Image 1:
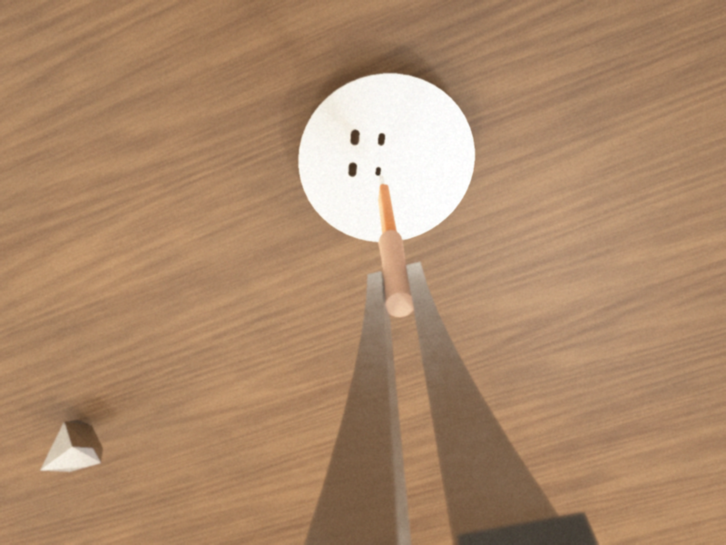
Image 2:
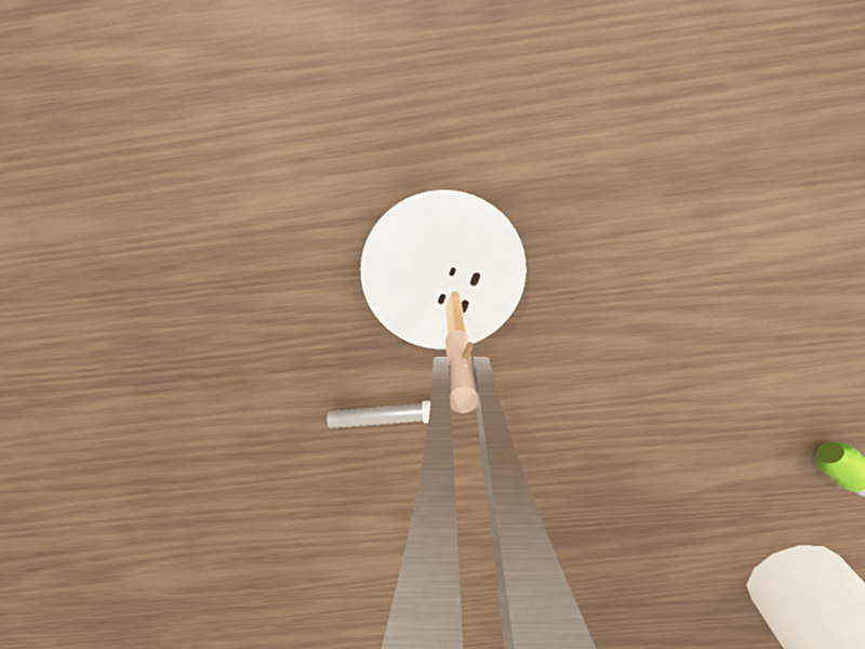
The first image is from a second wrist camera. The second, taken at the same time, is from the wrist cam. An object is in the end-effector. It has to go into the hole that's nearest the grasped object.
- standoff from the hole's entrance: 15.9 mm
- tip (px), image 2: (451, 289)
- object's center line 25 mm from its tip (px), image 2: (453, 311)
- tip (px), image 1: (381, 179)
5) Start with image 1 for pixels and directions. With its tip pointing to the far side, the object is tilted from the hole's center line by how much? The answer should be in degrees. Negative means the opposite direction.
0
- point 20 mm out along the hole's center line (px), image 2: (454, 286)
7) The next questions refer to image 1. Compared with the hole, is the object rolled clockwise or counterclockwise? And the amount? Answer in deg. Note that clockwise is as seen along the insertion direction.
Unclear from this view: probably between 19° clockwise and 10° counterclockwise. A closer look or another angle would help.
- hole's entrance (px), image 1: (378, 171)
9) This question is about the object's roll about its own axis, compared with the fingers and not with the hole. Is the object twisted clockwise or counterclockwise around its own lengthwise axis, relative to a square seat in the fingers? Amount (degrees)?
Unclear from this view: probably between 39° clockwise and 11° clockwise. I'd look again from closer, or from another side.
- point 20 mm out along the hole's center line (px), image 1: (380, 190)
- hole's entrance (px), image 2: (452, 271)
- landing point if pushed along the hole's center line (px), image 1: (379, 165)
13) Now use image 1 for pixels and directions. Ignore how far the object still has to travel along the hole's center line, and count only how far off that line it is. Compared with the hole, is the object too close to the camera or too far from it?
Too close
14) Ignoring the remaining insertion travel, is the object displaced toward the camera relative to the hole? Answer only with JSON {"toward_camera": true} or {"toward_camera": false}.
{"toward_camera": true}
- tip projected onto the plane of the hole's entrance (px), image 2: (450, 277)
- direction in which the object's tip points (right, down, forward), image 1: [-0.03, -0.54, 0.84]
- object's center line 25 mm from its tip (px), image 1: (385, 206)
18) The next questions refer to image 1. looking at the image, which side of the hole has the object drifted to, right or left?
right
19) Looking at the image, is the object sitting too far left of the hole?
No
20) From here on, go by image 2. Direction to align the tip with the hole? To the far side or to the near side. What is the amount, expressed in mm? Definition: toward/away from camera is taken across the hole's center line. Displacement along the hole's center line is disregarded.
2.6 mm to the near side
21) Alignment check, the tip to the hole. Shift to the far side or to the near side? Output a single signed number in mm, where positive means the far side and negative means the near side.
-2.6
